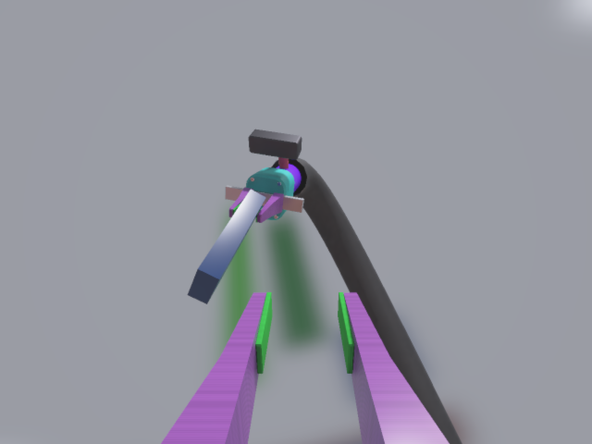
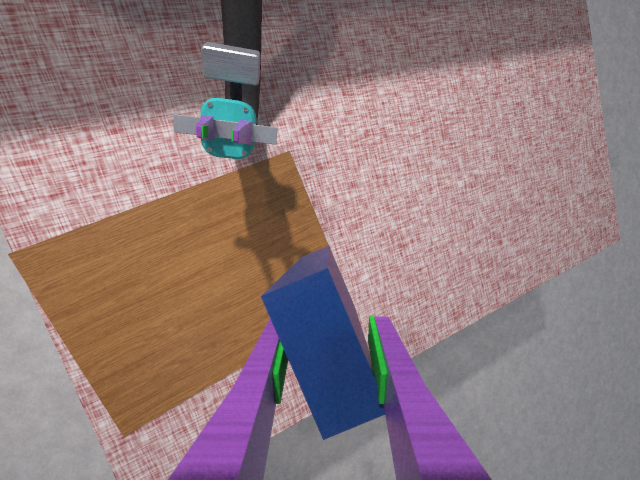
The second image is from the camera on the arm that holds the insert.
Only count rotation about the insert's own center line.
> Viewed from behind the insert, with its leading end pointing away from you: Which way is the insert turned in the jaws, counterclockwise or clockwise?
counterclockwise
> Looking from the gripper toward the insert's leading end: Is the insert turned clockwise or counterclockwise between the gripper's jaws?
counterclockwise
